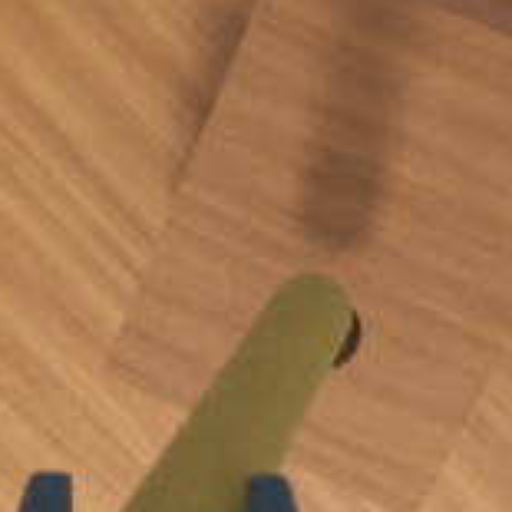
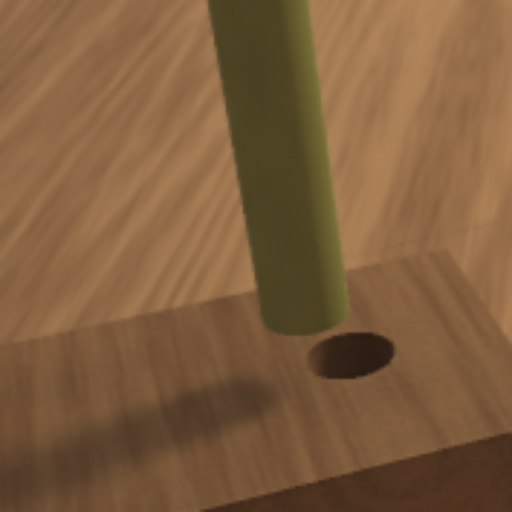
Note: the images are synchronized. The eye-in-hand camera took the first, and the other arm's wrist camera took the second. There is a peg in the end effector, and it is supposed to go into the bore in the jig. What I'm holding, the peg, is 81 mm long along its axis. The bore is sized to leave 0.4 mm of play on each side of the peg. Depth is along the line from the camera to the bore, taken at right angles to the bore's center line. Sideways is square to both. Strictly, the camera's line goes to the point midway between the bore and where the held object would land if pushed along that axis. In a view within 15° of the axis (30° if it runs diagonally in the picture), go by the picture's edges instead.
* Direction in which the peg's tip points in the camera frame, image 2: [0.04, 0.83, 0.55]
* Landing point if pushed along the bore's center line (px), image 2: (315, 371)
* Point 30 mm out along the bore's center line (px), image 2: (313, 121)
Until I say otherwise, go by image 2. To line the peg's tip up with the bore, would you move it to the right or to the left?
Right
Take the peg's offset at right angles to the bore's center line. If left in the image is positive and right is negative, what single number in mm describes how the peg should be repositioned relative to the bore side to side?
-4 mm
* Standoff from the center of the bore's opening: 8 mm
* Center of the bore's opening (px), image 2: (350, 355)
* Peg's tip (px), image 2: (305, 312)
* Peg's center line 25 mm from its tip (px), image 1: (268, 384)
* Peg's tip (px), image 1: (310, 312)
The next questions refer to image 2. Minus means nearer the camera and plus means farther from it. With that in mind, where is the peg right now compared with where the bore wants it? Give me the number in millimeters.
-2 mm
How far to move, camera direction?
2 mm away from the camera.
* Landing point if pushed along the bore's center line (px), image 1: (320, 293)
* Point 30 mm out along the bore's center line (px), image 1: (280, 418)
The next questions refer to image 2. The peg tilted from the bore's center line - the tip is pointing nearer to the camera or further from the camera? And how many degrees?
2° further
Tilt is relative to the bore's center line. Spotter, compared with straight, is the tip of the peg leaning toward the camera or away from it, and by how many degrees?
Away from the camera, 2°
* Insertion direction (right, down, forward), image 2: [0.06, 0.85, 0.53]
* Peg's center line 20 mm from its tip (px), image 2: (281, 154)
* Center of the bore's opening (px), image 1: (318, 330)
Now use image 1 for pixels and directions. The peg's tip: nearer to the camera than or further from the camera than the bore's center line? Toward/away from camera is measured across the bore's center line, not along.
Nearer
